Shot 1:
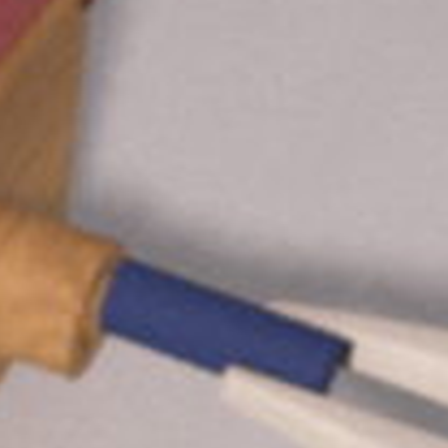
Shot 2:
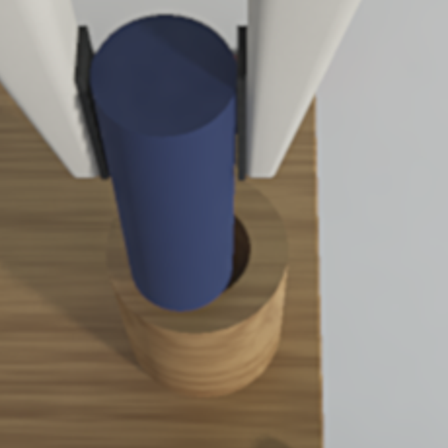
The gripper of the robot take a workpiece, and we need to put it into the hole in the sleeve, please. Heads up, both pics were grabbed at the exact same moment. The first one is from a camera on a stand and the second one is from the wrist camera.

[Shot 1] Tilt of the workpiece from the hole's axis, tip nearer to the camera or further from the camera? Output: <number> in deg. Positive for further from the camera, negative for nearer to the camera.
1
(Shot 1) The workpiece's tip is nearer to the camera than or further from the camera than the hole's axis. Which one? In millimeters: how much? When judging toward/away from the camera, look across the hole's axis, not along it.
1 mm nearer
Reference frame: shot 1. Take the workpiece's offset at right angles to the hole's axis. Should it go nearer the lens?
No
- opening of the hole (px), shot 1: (97, 312)
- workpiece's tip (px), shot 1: (114, 294)
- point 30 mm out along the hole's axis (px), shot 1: (223, 357)
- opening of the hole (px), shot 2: (196, 249)
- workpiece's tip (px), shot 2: (181, 264)
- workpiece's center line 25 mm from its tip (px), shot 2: (174, 188)
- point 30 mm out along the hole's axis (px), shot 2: (187, 152)
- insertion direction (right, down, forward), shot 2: [0.02, 0.33, 0.94]
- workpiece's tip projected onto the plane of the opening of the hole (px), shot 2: (182, 271)
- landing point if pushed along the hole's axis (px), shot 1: (104, 290)
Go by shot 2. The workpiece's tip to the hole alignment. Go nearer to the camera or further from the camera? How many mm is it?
4 mm further
